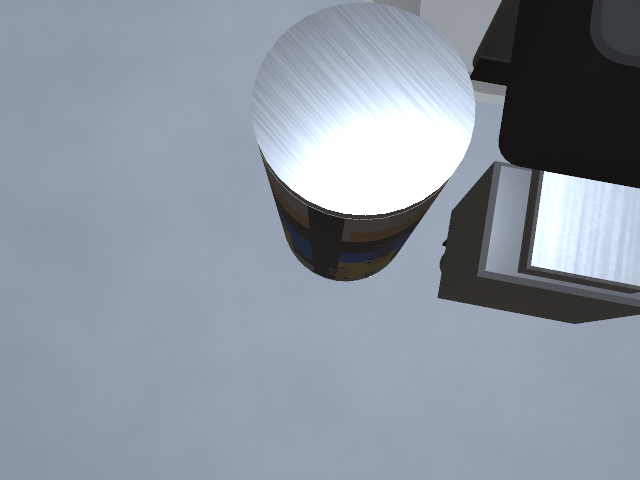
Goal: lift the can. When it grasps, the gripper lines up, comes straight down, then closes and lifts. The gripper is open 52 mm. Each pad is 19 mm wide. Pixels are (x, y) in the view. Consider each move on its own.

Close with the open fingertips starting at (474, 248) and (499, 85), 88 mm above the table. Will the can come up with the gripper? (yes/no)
no

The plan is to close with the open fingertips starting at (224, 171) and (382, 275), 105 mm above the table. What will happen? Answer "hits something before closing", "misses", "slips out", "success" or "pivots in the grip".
slips out
